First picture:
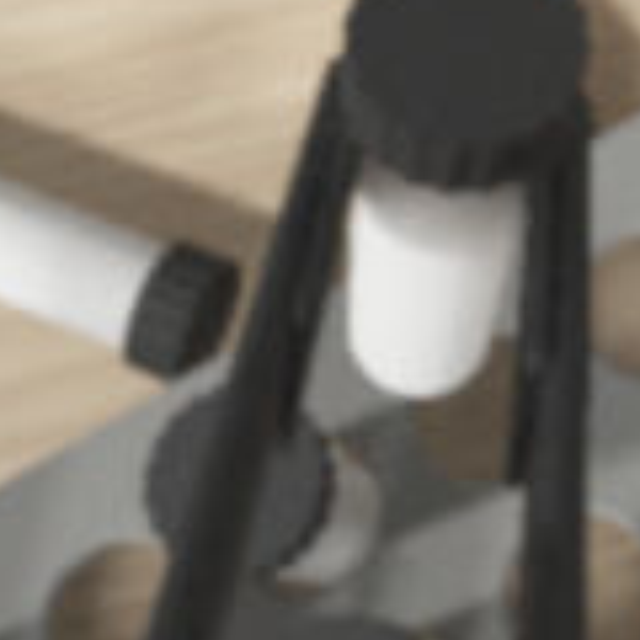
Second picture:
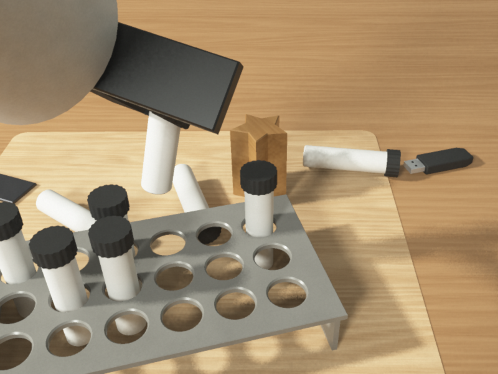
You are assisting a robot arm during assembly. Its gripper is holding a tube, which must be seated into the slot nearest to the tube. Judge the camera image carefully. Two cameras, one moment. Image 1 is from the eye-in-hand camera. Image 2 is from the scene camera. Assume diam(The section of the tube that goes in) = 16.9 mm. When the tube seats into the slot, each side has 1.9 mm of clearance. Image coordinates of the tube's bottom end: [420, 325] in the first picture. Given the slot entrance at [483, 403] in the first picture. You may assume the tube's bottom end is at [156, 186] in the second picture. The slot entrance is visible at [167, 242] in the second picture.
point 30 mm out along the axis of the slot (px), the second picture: [161, 202]
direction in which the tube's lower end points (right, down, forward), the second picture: [-0.20, 0.83, 0.52]
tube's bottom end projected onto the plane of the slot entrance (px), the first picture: [458, 377]

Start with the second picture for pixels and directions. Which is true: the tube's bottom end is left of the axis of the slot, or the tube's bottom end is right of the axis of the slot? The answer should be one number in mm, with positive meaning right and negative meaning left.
-1.5

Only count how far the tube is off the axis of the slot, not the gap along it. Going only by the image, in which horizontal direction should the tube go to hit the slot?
Rightward

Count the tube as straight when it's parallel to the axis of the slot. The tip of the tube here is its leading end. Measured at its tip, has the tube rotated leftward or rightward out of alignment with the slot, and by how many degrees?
Leftward, 13.5°
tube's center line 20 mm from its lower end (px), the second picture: [160, 155]
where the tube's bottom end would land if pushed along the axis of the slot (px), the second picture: [164, 237]

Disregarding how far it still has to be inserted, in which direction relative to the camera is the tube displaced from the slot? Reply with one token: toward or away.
away
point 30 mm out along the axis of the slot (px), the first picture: [457, 366]
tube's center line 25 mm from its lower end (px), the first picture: [433, 246]

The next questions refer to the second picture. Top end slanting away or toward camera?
away

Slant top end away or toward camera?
toward

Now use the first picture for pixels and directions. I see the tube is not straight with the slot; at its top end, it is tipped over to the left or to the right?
It is tipped to the right.

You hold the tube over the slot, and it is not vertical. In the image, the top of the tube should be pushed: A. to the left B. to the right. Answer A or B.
A
